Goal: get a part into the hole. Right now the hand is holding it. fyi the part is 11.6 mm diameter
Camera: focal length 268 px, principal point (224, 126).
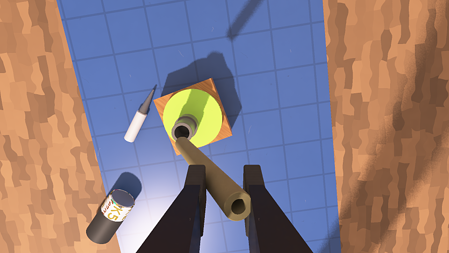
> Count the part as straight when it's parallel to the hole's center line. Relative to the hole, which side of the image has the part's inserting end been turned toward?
Left

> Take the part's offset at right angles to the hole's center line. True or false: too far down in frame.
True

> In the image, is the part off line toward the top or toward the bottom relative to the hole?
Toward the bottom

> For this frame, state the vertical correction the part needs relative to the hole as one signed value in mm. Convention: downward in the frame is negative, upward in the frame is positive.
+1.7 mm

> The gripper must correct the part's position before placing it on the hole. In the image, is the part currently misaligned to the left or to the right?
To the right

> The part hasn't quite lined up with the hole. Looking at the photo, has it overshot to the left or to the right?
It has overshot to the right.

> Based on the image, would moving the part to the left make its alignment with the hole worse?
No

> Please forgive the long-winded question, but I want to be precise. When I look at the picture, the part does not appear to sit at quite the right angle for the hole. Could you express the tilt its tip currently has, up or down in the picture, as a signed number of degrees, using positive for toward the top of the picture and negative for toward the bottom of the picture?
-4°

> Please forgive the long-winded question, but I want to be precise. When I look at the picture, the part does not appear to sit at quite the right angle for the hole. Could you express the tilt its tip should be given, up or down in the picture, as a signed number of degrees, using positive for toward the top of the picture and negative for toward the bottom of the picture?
+4°

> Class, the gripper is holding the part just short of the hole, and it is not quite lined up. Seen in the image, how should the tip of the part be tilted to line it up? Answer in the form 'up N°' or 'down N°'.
up 4°
